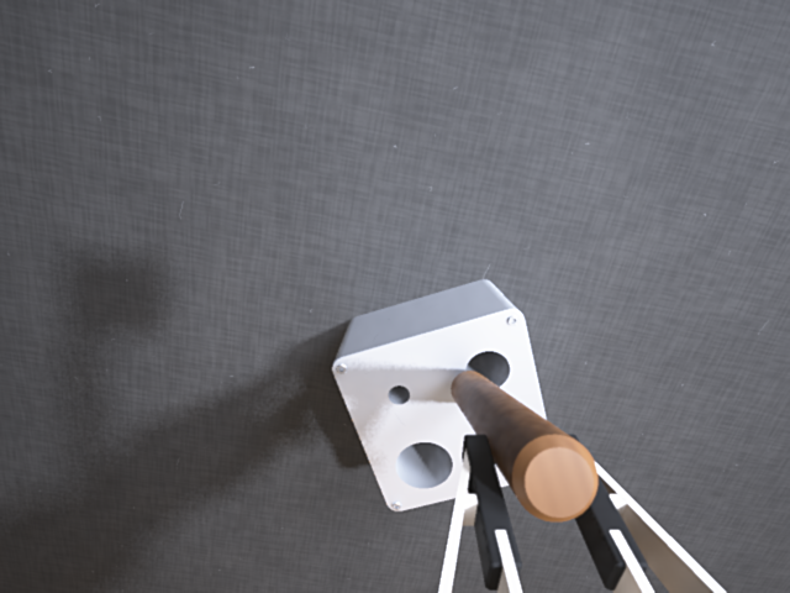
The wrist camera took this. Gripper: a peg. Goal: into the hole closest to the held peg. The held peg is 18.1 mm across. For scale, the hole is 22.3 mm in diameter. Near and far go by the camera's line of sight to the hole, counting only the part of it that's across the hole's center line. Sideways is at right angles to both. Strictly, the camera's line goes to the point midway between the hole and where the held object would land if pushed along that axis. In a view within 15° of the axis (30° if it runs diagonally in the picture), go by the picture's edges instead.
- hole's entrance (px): (487, 371)
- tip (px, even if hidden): (468, 388)
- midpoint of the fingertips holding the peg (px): (517, 445)
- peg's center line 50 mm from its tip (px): (495, 416)
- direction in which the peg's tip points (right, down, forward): [0.01, 0.05, 1.00]
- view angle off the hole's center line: 31°
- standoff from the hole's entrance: 5.2 mm
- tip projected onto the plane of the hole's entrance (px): (466, 383)

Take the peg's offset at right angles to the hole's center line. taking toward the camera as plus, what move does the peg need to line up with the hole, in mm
+2.3 mm

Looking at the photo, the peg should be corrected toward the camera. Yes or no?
Yes

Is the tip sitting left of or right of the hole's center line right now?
left

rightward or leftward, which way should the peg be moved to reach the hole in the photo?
rightward

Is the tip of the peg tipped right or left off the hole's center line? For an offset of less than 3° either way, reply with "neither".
left

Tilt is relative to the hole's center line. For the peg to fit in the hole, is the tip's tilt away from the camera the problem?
Yes

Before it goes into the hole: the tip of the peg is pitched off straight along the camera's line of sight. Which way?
Away from the lens
